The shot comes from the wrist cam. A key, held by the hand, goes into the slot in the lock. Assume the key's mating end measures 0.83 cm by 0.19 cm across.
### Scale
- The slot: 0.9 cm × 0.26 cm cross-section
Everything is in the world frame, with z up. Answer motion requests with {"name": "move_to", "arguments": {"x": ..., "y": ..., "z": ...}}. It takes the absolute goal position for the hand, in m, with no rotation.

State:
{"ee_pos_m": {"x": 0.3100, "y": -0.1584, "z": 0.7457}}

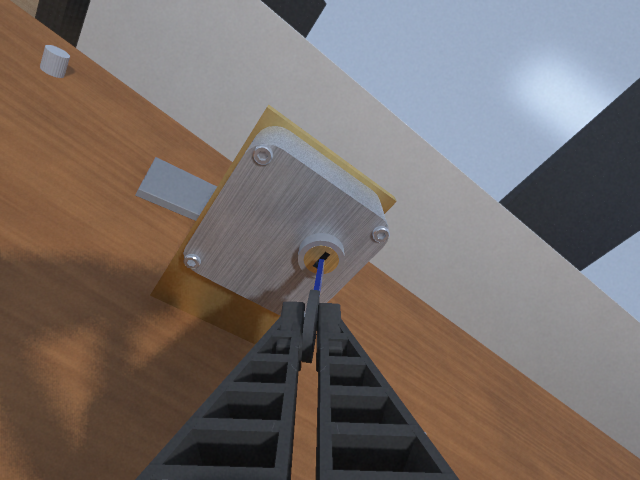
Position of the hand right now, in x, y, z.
{"x": 0.3100, "y": -0.1584, "z": 0.7457}
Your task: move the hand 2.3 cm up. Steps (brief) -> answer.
Now at {"x": 0.3100, "y": -0.1584, "z": 0.7457}
Move by {"x": 0.0000, "y": 0.0000, "z": 0.0230}
x: 0.3100 + 0.0000 = 0.3100
y: -0.1584 + 0.0000 = -0.1584
z: 0.7457 + 0.0230 = 0.7687
So: {"name": "move_to", "arguments": {"x": 0.3100, "y": -0.1584, "z": 0.7687}}
